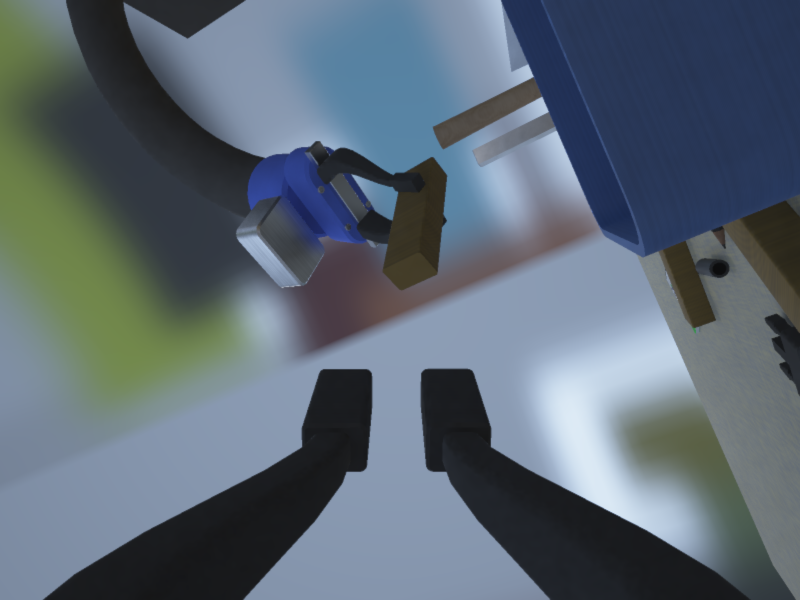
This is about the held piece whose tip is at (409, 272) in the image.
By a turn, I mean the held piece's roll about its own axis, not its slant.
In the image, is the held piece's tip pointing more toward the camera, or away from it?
Toward
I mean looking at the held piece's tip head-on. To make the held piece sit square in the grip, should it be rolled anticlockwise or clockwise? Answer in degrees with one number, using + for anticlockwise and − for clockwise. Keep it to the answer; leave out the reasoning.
-8.0
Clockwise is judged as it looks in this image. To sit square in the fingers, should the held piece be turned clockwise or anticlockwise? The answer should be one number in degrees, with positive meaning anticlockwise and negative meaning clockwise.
-8.0
